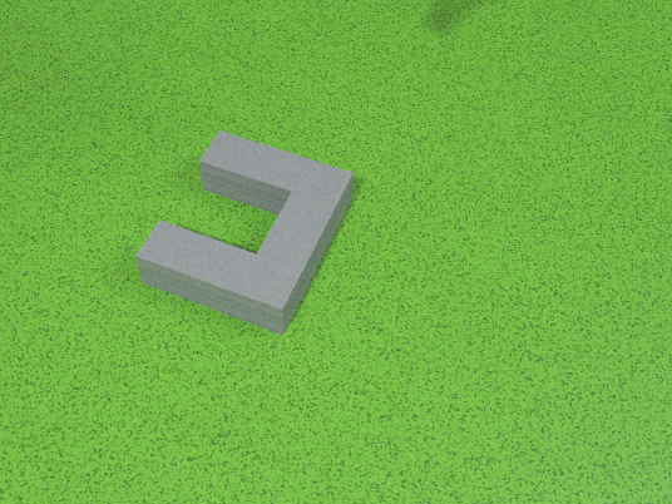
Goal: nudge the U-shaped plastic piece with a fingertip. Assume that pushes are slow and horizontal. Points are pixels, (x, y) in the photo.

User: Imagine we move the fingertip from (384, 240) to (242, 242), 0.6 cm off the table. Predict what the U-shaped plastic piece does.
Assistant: It slides along with almost no turn.

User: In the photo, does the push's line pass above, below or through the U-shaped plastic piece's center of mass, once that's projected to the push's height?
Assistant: Through it

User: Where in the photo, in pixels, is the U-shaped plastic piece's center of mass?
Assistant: (259, 230)

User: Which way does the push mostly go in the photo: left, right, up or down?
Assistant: left
